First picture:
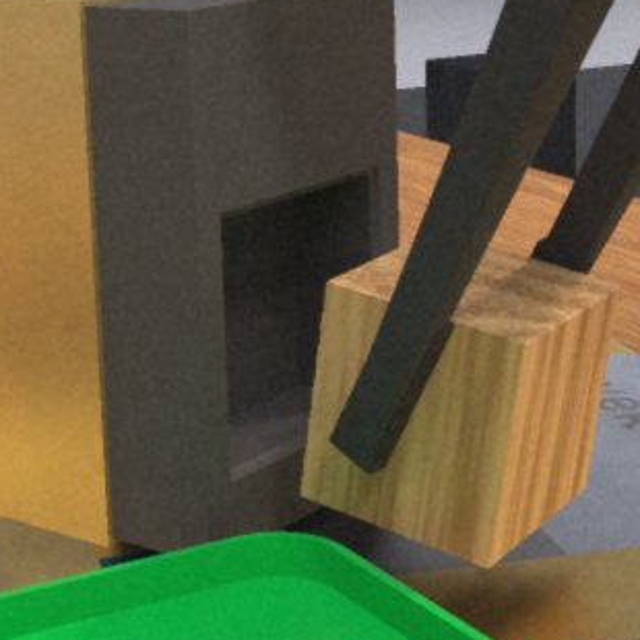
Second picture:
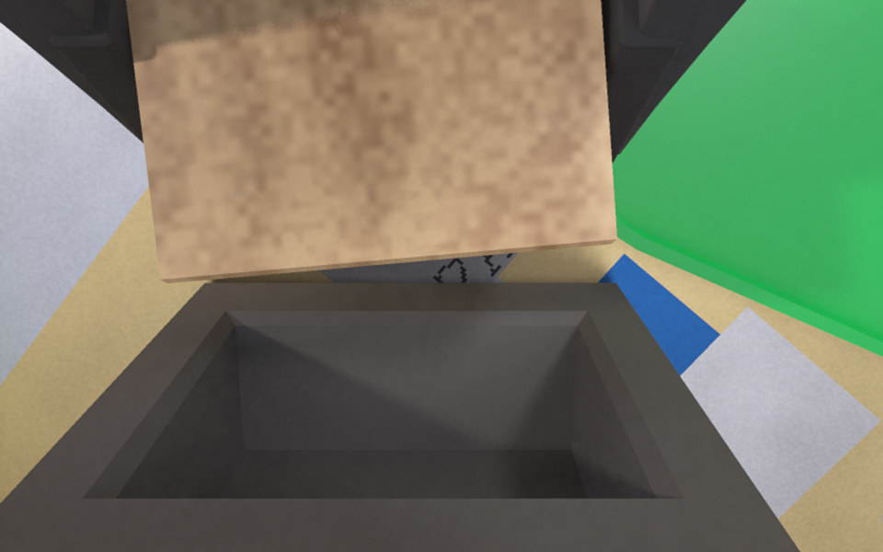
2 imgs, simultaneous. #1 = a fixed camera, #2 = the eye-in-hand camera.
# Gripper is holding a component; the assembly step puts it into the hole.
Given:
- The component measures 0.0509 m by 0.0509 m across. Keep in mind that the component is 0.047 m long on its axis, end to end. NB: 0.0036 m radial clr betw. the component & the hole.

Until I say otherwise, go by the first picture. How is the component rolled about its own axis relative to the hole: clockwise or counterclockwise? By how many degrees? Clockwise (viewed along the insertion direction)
0°

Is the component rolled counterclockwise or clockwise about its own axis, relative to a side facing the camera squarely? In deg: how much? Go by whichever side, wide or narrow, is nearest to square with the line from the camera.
24° counterclockwise

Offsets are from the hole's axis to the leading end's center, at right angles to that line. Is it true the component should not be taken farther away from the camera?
Yes

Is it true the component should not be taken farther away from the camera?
Yes

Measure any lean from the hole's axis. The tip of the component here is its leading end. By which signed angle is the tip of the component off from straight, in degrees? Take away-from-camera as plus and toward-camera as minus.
-8°

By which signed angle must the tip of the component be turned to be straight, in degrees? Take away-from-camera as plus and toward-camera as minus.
+8°

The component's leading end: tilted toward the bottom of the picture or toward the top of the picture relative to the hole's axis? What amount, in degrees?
8° up

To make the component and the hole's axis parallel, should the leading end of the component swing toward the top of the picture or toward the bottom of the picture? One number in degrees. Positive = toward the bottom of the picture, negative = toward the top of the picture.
8
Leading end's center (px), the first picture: (368, 358)
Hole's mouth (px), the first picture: (308, 317)
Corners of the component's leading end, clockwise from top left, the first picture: (326, 282), (433, 232), (405, 424), (300, 491)
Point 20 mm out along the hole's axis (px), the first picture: (379, 329)
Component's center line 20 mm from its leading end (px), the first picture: (446, 384)
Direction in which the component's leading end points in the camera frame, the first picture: [-0.82, -0.24, 0.51]
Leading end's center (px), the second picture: (400, 248)
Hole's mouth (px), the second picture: (398, 381)
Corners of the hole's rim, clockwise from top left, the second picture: (234, 314), (577, 314), (660, 488), (108, 488)
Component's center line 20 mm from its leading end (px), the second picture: (387, 103)
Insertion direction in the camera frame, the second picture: [0.00, 0.96, 0.27]
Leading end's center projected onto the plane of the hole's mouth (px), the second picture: (402, 362)
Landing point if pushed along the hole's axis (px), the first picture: (308, 347)

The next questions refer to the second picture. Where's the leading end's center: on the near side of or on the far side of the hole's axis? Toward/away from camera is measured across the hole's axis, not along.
Far side

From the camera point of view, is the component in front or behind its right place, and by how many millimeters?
Behind, 7.2 mm
